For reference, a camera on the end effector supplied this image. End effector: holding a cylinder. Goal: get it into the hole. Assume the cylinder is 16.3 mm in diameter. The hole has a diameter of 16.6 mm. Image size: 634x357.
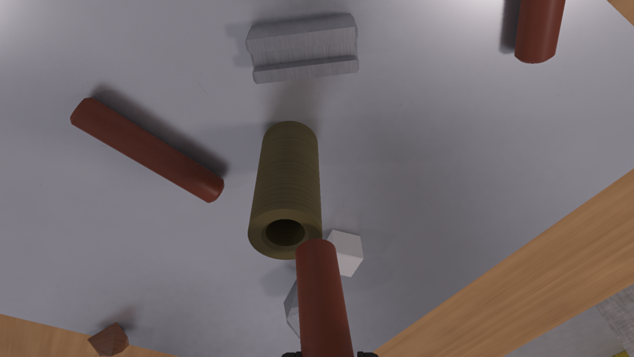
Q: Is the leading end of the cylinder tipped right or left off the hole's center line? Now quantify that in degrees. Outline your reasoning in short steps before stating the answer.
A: Leading end at [315, 248]
30 mm back along its center line: [323, 317]
If it were straight, that would be at [317, 317]
The difference has a component of 5.9 px right
At about 2.95 px/mm, that's 5.9 / 2.95 = 2.0 mm
Its back end leans asin(2.0 / 30) = 4° that way, so its leading end points left
Answer: left, 4°
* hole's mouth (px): [285, 236]
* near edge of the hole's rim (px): [284, 221]
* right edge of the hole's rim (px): [305, 236]
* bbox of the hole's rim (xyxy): [265, 222, 305, 249]
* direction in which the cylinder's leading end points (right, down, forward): [-0.09, -0.62, 0.78]
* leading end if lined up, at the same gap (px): [284, 249]
